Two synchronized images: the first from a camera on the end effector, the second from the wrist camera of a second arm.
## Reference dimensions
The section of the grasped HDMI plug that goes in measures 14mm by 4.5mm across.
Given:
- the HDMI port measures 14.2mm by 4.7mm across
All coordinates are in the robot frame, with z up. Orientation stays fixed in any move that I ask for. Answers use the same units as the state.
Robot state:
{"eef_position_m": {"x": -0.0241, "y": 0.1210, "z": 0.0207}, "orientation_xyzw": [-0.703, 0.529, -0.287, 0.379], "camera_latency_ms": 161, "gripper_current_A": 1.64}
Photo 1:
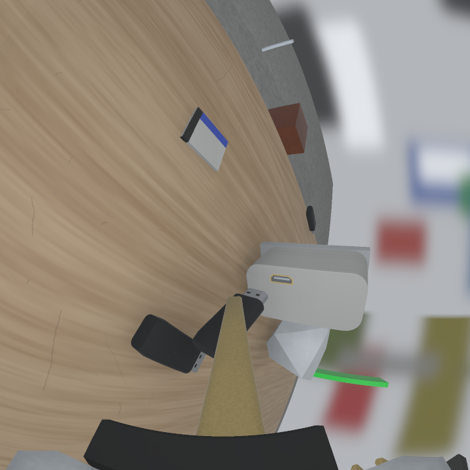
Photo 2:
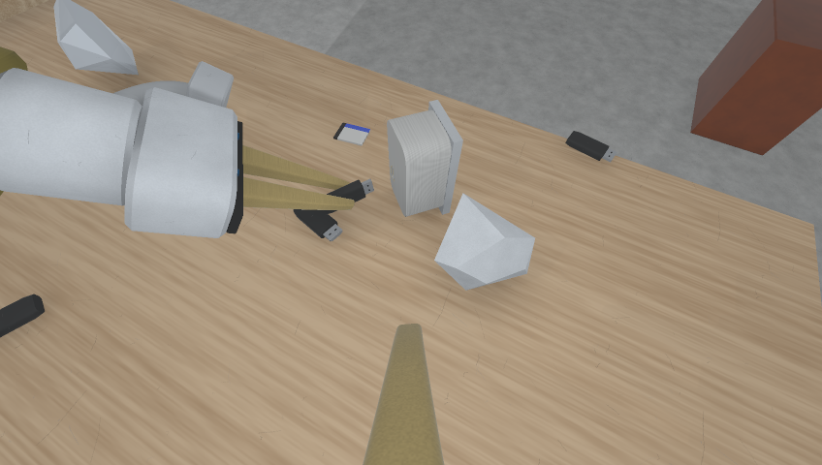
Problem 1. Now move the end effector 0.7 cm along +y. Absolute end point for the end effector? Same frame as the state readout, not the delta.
{"x": -0.0241, "y": 0.1280, "z": 0.0207}
